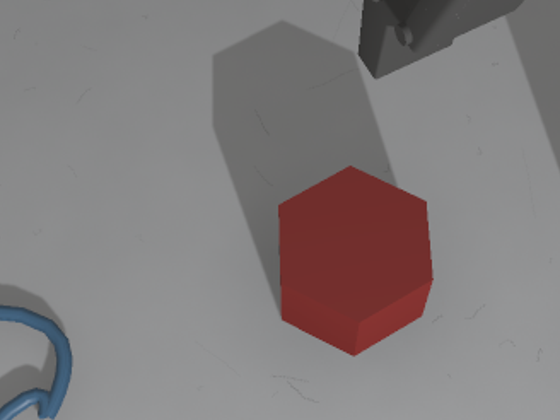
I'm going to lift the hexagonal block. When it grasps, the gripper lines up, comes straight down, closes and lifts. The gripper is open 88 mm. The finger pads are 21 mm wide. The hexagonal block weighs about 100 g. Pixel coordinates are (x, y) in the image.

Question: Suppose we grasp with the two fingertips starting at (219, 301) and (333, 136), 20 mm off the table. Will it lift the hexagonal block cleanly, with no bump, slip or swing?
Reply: No
